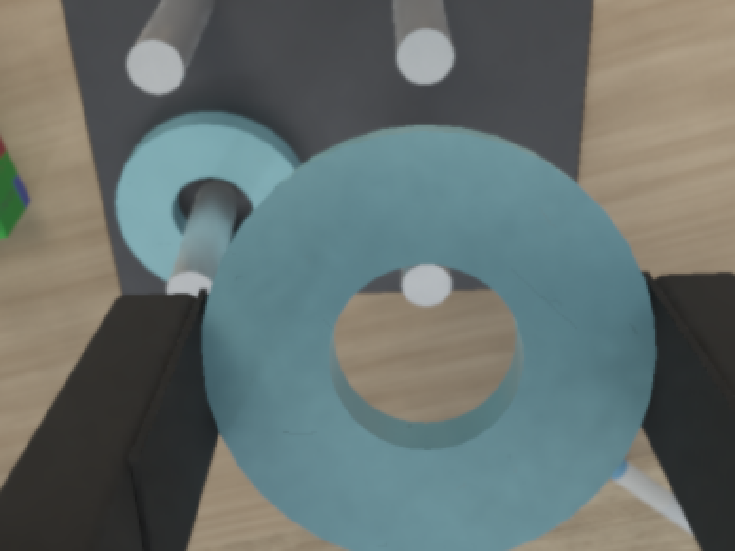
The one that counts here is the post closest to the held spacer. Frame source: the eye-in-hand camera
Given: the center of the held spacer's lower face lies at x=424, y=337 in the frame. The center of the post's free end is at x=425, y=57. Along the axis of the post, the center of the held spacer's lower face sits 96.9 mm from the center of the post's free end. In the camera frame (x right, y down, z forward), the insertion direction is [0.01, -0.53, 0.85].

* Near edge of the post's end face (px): x=422, y=29
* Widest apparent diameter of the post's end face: 57 px
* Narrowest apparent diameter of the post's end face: 54 px
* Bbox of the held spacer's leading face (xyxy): [216, 126, 637, 528]
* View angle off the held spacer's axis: 17°
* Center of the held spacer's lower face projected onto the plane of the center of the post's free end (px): x=402, y=68
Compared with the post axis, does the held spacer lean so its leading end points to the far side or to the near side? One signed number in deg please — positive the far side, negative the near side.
19
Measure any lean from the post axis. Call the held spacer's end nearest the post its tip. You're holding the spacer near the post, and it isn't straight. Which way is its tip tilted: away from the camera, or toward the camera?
away
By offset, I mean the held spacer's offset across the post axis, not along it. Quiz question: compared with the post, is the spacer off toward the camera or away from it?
Away from it
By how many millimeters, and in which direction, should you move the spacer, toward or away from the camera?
1.7 mm toward the camera
